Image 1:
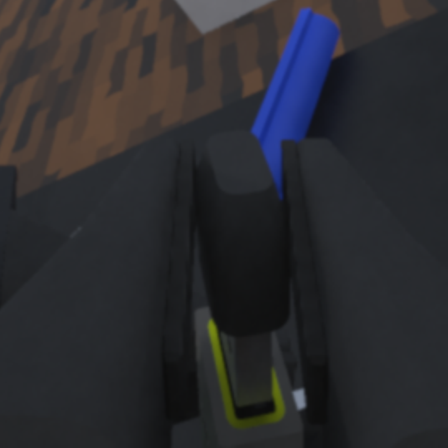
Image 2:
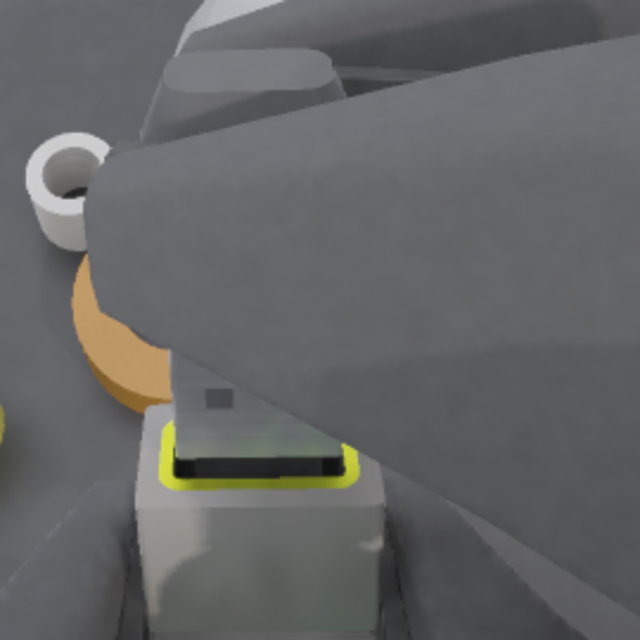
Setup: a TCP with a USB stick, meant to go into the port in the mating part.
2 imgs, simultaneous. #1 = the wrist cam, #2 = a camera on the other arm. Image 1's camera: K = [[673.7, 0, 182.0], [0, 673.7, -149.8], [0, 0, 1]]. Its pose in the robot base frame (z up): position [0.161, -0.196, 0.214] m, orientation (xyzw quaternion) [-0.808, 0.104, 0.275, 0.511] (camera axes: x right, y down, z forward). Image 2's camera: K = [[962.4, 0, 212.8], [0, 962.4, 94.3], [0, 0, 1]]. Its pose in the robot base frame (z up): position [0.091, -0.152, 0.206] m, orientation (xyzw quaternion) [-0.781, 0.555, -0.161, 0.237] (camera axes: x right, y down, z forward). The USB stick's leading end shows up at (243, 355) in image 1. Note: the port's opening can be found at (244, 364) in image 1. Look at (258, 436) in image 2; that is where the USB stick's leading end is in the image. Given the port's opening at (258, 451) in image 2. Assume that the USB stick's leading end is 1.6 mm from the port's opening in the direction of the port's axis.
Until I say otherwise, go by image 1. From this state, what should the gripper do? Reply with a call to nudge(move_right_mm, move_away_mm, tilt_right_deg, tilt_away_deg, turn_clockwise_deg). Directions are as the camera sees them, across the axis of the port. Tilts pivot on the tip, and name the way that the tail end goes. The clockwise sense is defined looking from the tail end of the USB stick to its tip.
nudge(0.1, 0.1, 0, 0, 0)
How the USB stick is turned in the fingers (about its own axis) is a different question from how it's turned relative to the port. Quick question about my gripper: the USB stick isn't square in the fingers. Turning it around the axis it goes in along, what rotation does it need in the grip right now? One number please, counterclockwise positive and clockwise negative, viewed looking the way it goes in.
-12°
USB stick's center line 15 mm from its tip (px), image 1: (241, 260)
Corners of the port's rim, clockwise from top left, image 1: (214, 322), (251, 316), (278, 412), (235, 421)
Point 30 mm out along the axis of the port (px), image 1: (238, 168)
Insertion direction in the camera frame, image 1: [0.05, 0.96, 0.26]
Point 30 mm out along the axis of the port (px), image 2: (247, 86)
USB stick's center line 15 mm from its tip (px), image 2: (253, 267)
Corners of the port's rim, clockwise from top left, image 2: (175, 427), (339, 424), (347, 477), (171, 480)
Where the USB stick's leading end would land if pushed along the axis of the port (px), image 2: (259, 452)
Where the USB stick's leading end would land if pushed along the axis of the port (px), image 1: (243, 365)
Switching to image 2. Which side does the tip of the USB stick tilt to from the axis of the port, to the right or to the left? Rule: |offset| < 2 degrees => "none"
none
